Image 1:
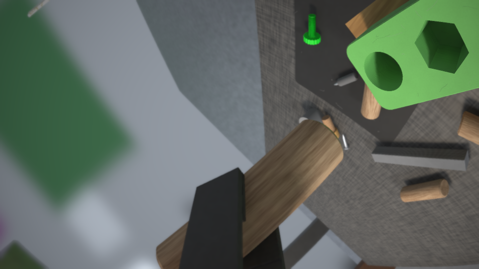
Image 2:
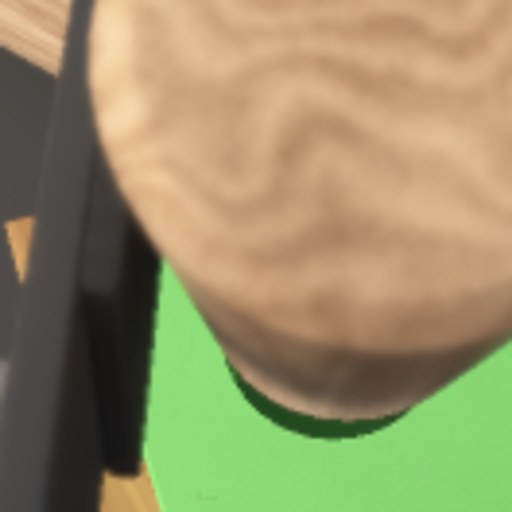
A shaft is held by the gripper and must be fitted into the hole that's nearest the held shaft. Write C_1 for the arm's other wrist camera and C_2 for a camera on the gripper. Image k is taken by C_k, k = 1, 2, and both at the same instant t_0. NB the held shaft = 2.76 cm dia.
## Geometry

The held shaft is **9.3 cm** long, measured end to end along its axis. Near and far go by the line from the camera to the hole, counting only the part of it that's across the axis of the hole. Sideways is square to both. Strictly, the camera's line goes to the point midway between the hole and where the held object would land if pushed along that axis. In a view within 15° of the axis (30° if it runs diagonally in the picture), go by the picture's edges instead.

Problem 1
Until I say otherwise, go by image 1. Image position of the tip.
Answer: x=323, y=139

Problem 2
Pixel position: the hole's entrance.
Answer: x=382, y=72

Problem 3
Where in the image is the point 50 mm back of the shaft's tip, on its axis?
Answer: x=248, y=211

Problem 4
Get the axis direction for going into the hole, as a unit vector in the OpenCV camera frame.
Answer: [0.75, -0.62, 0.24]

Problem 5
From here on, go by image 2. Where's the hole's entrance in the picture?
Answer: x=334, y=330

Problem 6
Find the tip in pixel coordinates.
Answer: x=350, y=276

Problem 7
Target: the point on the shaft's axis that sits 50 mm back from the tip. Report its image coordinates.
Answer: x=368, y=193

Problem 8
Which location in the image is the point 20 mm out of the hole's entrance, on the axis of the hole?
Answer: x=337, y=317

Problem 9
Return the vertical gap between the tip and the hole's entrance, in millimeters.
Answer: 69.7 mm

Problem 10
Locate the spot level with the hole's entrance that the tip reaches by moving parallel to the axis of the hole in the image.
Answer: x=338, y=335

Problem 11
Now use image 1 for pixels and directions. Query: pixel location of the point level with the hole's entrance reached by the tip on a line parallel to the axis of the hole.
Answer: x=383, y=71

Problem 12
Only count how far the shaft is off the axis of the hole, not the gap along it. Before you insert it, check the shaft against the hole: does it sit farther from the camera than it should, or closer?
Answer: Closer

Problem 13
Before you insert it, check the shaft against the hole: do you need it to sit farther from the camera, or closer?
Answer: Farther

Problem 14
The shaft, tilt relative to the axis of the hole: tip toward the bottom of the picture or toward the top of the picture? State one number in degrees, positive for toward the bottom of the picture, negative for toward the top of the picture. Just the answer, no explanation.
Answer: 0
